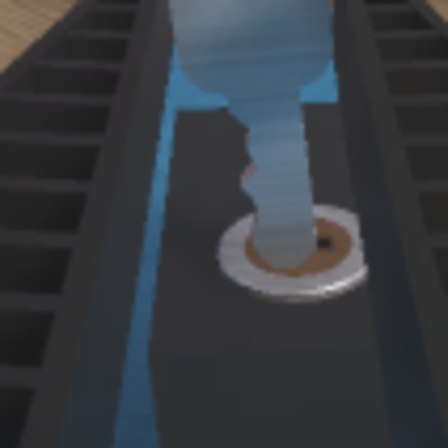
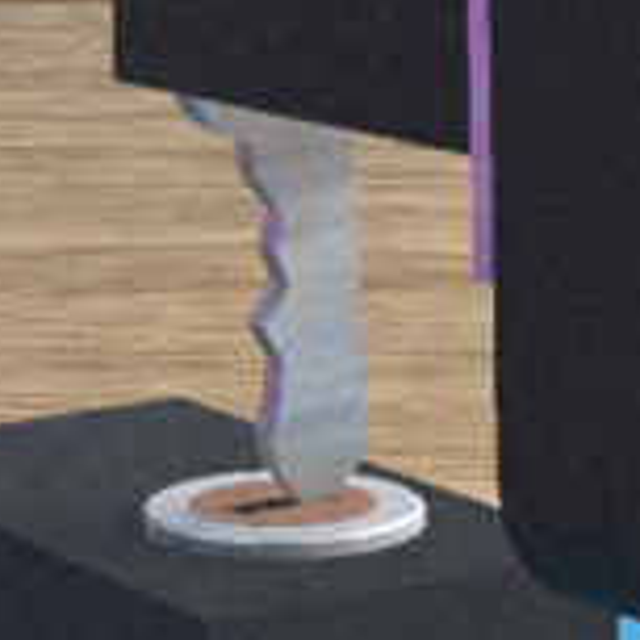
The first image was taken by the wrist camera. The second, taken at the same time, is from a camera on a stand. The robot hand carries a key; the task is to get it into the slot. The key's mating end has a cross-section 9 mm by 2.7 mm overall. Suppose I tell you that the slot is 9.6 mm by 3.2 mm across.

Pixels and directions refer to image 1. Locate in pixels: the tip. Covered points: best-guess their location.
(285, 262)
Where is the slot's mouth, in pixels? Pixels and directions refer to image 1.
(298, 245)
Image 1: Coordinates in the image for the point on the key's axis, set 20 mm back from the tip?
(269, 144)
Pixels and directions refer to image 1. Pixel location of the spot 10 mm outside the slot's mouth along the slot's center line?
(295, 186)
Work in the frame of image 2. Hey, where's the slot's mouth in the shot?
(282, 503)
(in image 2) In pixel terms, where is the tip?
(309, 497)
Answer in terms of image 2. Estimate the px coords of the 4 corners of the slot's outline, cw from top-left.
(219, 507), (322, 490), (344, 498), (241, 515)
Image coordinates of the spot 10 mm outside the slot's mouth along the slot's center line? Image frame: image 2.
(278, 379)
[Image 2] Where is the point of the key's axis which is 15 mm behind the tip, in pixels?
(300, 310)
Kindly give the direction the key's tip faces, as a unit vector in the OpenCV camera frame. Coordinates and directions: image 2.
[0.07, 0.98, 0.20]
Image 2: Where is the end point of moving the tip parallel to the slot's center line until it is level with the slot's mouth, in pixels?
(310, 524)
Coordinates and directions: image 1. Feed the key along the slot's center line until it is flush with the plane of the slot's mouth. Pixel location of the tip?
(286, 275)
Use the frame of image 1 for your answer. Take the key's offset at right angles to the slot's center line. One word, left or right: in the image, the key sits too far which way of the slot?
left
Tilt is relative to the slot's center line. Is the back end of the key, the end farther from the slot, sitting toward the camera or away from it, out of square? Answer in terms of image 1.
Toward the camera
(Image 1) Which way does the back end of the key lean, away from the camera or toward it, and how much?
Toward the camera, 4 degrees.
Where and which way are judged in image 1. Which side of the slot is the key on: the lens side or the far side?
the lens side
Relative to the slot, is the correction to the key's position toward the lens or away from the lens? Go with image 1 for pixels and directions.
Away from the lens
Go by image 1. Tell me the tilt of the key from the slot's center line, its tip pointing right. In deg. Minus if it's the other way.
+3
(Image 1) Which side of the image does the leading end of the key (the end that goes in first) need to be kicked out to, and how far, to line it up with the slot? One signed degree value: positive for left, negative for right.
3°
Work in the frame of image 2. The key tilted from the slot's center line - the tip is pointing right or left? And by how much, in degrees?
1° right
